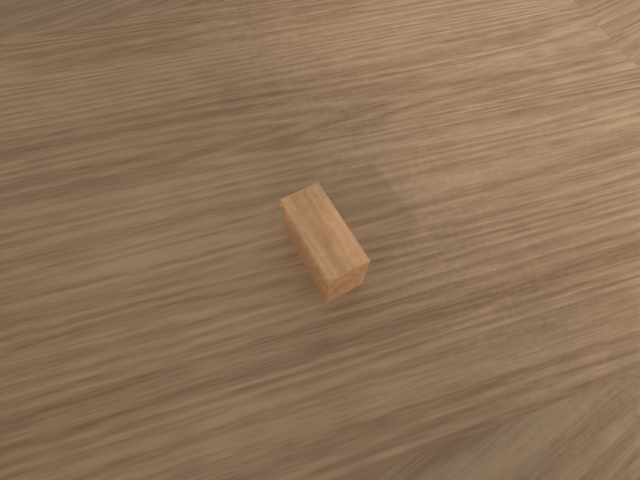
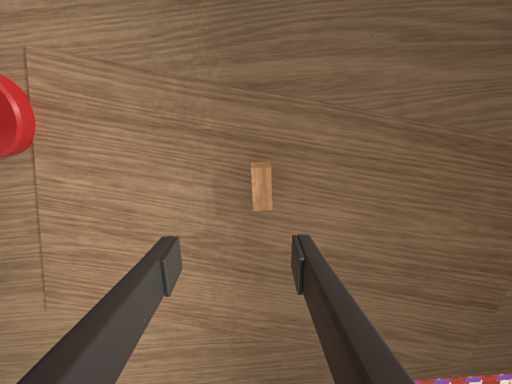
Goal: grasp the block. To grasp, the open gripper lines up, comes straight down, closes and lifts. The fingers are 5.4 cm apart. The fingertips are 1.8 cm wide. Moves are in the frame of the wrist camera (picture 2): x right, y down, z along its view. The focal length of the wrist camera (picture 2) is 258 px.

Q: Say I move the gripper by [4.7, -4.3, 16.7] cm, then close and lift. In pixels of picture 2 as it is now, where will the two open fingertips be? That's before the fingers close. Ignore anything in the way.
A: [264, 179] and [312, 179]

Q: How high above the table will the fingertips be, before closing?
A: 0.8 cm

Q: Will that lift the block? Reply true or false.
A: false
